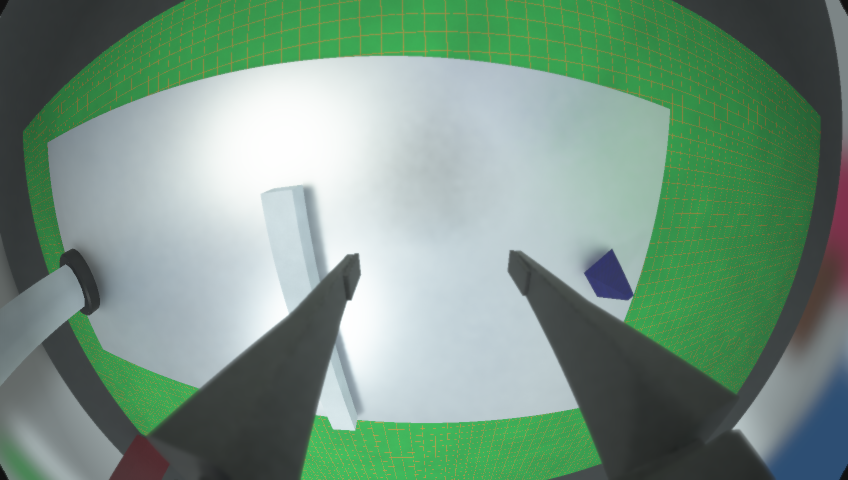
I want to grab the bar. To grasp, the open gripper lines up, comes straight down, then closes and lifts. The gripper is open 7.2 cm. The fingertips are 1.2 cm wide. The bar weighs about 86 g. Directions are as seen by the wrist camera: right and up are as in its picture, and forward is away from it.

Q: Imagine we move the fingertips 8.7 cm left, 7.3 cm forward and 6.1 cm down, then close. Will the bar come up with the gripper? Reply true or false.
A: true

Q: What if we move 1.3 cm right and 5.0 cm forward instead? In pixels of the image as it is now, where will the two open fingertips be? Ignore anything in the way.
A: (396, 257) and (505, 255)

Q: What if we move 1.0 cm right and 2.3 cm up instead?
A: (380, 216) and (526, 215)

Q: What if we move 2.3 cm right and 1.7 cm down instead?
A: (408, 299) and (549, 292)

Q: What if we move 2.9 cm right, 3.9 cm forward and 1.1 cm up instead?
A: (421, 240) and (534, 238)

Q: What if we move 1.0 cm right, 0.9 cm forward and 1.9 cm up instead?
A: (384, 225) and (522, 223)

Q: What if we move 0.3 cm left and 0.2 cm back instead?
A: (353, 264) and (503, 261)

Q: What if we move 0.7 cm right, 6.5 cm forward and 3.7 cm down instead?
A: (390, 308) and (491, 305)
